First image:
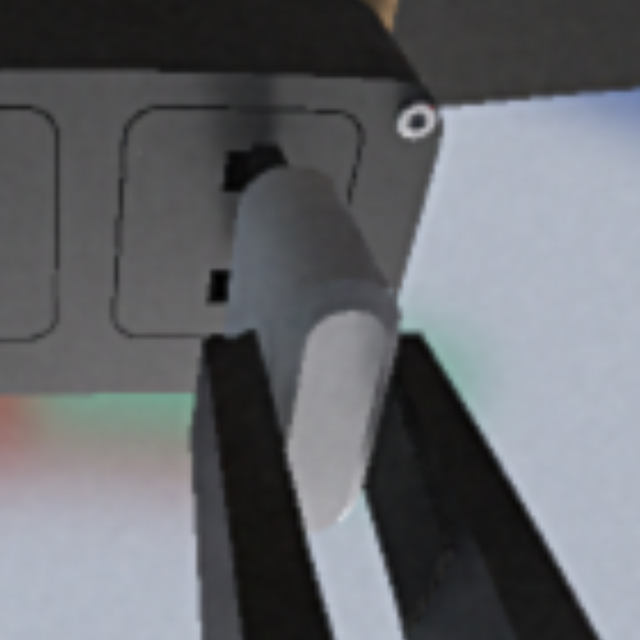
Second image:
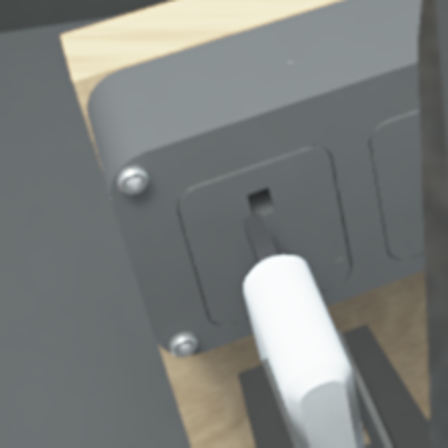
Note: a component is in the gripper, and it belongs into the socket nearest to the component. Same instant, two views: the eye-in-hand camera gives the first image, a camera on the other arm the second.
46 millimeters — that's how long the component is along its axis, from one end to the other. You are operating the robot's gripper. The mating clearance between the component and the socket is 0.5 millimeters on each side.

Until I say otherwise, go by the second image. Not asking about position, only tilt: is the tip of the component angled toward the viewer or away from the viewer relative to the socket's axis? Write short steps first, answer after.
If it were straight, the component would be seen about 45° from end-on
It's seen about 52° from end-on
Its rear end leans 52 - 45 = 7° away from the viewer, so its tip points toward the viewer
So: Toward
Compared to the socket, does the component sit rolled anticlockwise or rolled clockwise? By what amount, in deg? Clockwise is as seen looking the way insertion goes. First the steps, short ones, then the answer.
Across its tip, its midline runs from [251, 258] to [268, 251]
Matched to the socket, that would run from [251, 258] to [268, 251]
So it's rolled about 0°
So: 0°
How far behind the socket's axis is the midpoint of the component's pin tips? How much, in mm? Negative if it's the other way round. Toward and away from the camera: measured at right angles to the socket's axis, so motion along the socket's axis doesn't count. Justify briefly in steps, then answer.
The second image: tip at [260, 255], socket at [269, 239]
The first image: tip at [255, 228], socket at [232, 231]
Let g be the gap along the axis, d the offset away from the second image's camera, and s the offset to the right in the second image
s ≈ -3.2 mm
In the second image it looks 2.4 mm out along the axis: 0.7 g + 0.71 d + 0.01 s = 2.4
In the first image it looks 0.3 mm out along the axis: 0.62 g - 0.77 d - 0.16 s = 0.3
Solving: g = 1.8 mm, d = 1.7 mm
So: 1.7
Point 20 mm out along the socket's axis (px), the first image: [255, 319]
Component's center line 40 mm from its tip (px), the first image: [315, 397]
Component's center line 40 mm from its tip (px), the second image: [319, 403]
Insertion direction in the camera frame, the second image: [-0.36, -0.47, 0.81]
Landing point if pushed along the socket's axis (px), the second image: [258, 249]
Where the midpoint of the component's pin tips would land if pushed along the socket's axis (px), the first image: [253, 221]
